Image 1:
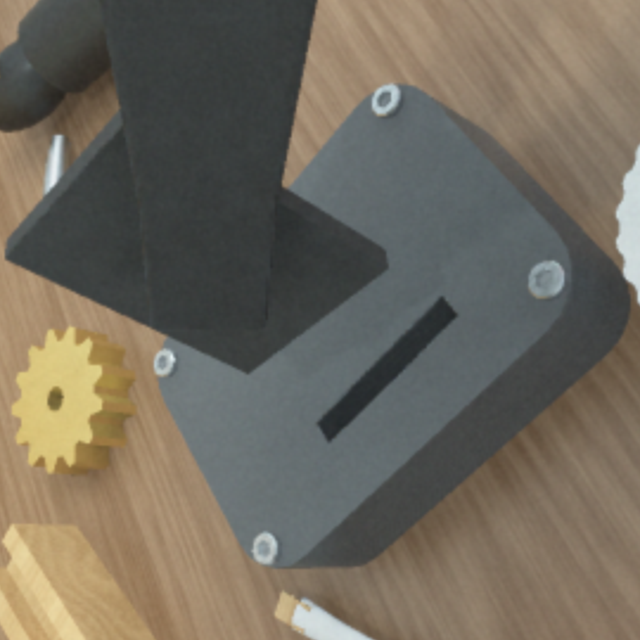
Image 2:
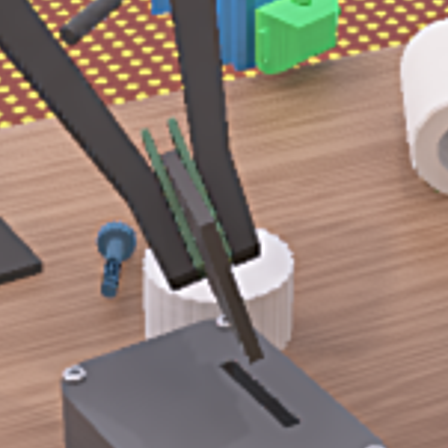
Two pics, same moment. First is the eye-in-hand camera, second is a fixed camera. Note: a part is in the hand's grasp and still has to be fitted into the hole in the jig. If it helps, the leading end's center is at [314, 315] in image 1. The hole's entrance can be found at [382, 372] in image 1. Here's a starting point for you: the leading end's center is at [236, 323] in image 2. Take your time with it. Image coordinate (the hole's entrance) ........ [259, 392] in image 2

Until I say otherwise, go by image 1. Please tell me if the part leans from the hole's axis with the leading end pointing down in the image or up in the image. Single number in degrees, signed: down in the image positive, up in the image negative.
10
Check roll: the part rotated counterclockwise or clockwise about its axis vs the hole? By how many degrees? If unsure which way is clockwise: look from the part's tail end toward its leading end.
14° clockwise
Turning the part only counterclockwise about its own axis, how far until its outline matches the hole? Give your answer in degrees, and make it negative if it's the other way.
14
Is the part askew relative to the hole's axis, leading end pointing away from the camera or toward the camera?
toward
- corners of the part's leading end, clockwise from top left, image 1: [248, 356], [386, 249], [390, 269], [249, 374]
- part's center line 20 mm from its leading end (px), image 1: [212, 261]
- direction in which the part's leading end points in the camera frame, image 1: [0.78, 0.36, 0.51]
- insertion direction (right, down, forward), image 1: [0.69, 0.13, 0.71]
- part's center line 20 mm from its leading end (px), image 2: [215, 265]
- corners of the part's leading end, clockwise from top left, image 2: [210, 290], [224, 284], [264, 358], [250, 364]
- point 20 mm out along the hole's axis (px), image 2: [260, 327]
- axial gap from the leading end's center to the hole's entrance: 20.1 mm
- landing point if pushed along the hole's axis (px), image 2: [236, 389]
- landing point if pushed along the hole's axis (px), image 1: [387, 336]
